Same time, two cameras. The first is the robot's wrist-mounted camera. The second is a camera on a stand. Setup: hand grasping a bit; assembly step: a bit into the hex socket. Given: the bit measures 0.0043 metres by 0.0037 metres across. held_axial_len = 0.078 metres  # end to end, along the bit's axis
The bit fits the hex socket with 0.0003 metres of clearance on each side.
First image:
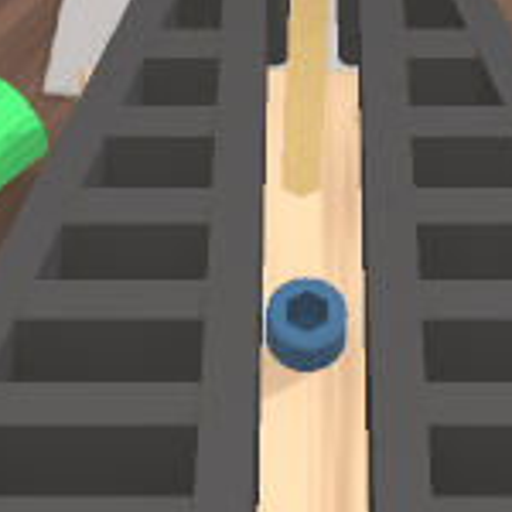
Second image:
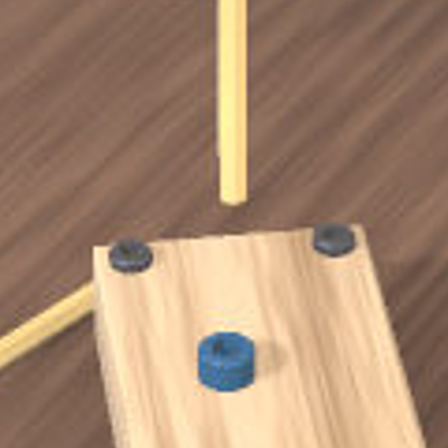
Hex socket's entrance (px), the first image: (307, 311)
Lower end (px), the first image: (300, 181)
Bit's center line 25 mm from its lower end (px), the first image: (307, 25)
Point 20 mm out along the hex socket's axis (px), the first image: (310, 211)
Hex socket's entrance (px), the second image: (226, 347)
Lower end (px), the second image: (233, 197)
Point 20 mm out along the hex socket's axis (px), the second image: (226, 238)
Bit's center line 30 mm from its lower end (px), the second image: (232, 25)
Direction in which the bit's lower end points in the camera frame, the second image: [0.04, 0.78, 0.62]
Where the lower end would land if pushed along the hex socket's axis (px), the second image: (233, 343)
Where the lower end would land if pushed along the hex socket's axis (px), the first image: (297, 317)
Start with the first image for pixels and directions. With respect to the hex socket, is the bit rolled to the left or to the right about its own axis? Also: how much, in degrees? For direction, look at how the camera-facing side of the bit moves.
0.0°
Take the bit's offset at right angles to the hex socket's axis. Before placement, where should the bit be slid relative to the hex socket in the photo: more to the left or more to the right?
It should be slid more to the right.
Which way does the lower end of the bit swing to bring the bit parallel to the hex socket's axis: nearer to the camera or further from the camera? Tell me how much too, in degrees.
Further, 1.4°
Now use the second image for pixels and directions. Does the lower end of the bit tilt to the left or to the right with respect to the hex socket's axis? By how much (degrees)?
Right, 0.3°
